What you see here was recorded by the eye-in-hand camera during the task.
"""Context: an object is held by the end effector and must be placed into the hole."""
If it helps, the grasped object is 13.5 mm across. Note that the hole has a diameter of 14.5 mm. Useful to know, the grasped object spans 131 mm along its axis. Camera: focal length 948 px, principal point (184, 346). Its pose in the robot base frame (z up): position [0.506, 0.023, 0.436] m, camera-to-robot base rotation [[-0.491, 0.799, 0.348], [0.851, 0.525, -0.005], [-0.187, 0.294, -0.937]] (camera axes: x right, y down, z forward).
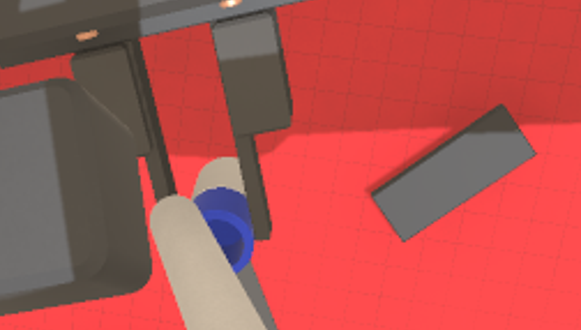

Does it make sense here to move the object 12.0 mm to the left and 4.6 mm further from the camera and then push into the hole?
No. That move goes the wrong way. Tilt the object's back end 12.2° to the left and 9.8° further from the camera, pivoting on its tip. Move the object 12.0 mm to the right and 4.6 mm further from the camera. Then slide it straight in.
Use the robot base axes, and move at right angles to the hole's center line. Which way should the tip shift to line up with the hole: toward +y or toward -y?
+y
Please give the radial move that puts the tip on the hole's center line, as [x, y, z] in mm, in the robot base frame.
[1.1, 12.6, -2.4]
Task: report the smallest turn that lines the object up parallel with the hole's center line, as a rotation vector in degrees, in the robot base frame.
[9, 12, -4]
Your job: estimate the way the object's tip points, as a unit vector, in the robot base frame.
[0.07, -0.33, -0.94]
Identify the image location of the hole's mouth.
(216, 245)
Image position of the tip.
(175, 220)
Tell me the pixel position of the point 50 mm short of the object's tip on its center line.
(205, 285)
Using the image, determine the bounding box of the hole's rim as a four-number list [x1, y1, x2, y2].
[189, 219, 243, 270]
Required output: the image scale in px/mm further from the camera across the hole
3.5
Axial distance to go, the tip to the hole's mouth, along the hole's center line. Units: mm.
2.0 mm
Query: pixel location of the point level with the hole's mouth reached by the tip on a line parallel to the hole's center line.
(176, 217)
